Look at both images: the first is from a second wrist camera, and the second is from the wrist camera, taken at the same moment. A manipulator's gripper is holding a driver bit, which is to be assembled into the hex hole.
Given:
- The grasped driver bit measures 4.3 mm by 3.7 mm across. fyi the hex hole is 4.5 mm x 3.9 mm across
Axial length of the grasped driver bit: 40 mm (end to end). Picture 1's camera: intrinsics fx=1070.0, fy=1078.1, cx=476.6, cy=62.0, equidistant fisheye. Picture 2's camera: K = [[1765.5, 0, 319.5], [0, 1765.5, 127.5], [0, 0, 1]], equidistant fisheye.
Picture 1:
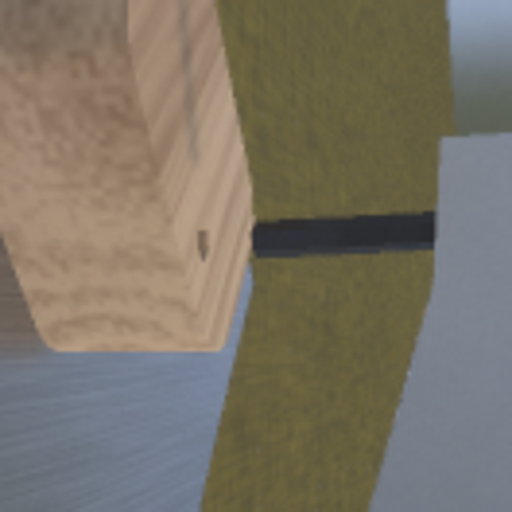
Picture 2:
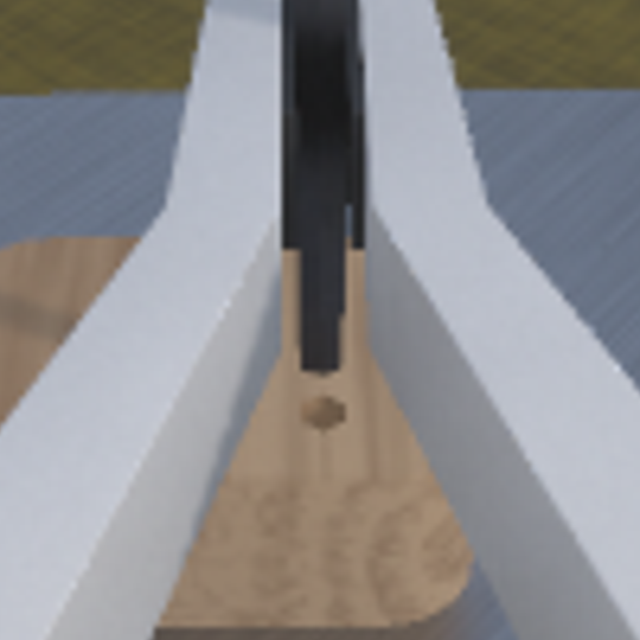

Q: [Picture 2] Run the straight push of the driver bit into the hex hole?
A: Yes. It's lined up and straight, so slide it straight in.
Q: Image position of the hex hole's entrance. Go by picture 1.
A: [203, 242]
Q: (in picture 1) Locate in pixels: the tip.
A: [254, 239]
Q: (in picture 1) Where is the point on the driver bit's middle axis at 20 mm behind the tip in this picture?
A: [430, 230]
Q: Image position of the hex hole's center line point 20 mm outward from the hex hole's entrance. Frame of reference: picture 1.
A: [375, 234]
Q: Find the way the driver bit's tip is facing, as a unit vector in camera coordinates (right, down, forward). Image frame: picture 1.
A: [-1.00, 0.07, 0.02]
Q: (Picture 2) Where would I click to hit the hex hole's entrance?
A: [322, 412]
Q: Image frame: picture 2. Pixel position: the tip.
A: [321, 362]
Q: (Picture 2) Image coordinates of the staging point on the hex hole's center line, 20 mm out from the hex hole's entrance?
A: [322, 235]
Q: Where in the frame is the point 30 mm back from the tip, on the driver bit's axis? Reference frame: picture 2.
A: [320, 68]
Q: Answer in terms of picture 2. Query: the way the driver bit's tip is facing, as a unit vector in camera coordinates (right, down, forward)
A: [0.00, 0.81, 0.58]
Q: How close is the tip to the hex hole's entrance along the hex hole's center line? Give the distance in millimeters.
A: 6 mm
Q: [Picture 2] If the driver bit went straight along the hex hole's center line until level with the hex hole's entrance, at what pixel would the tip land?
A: [321, 412]
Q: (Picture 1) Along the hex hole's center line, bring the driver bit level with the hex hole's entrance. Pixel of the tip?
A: [203, 241]
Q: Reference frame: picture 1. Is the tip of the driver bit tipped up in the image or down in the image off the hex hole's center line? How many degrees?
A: 0 deg
